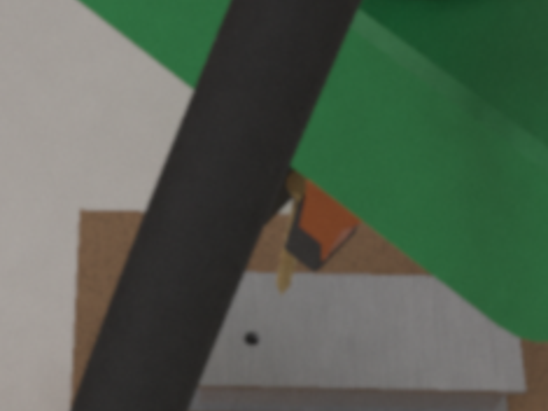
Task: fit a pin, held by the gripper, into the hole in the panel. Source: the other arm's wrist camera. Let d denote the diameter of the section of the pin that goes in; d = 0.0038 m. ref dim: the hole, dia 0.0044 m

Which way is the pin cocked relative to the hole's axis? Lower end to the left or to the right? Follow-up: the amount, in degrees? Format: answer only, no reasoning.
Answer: 0°

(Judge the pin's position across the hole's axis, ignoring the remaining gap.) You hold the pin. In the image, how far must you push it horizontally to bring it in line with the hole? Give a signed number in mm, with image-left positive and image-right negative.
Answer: +5 mm

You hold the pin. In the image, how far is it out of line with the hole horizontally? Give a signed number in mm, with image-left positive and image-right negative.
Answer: -5 mm
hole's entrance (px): x=252, y=338
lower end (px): x=280, y=294
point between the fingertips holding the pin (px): x=292, y=218
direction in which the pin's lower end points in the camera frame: [-0.02, 0.41, 0.91]
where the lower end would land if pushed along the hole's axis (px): x=270, y=341
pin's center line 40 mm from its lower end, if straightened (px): x=301, y=203
